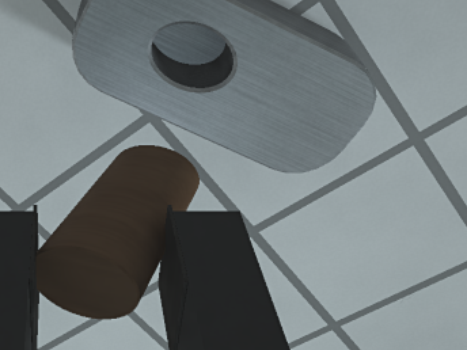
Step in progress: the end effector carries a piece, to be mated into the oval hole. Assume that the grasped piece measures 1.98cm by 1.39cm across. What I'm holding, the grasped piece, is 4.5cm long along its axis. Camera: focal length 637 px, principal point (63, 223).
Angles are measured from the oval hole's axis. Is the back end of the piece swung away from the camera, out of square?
No
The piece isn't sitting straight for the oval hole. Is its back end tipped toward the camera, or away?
Toward
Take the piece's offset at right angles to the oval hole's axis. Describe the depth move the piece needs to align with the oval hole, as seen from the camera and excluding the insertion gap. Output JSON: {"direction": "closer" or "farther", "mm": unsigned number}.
{"direction": "closer", "mm": 15}
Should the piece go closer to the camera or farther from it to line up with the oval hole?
Closer
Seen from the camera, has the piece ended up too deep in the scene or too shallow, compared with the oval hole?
Too deep
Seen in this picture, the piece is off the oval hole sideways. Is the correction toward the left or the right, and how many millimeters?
Toward the right, 12 mm
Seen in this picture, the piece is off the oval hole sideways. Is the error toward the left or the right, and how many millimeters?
Toward the left, 12 mm
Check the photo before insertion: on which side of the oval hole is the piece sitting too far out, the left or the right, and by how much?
The left, 12 mm
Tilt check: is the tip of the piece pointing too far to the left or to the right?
right
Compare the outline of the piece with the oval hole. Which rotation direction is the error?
Counterclockwise
